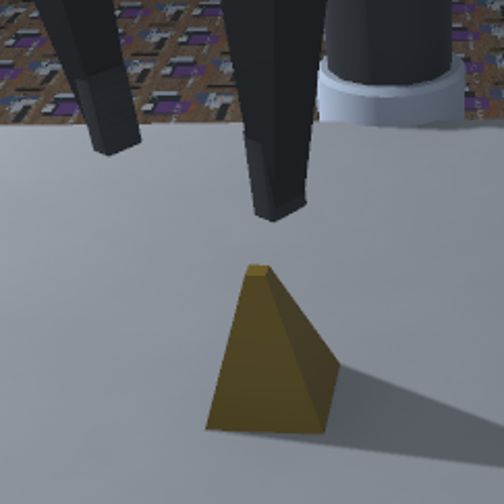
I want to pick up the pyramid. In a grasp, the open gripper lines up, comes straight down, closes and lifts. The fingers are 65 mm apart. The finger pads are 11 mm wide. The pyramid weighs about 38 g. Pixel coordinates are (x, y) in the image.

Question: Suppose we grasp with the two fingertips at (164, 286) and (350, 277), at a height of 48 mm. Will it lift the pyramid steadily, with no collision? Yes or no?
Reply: Yes
